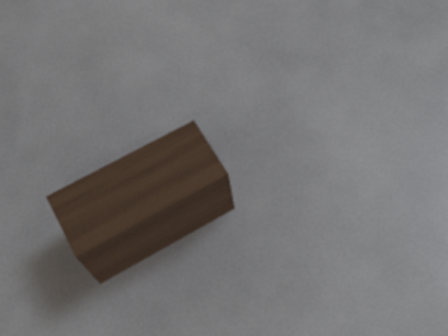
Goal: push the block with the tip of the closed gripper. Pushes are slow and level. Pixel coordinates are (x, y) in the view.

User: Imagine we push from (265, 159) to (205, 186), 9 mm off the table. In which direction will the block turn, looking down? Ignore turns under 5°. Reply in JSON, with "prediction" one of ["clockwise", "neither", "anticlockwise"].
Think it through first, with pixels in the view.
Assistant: In the view, it goes mostly left.
The center of mass is at (146, 202). Projected to the push's height, it's at (149, 209).
The push's line passes through the center of mass.
Pushing left, through the center of mass, slides it with almost no turn.
Answer: {"prediction": "neither"}
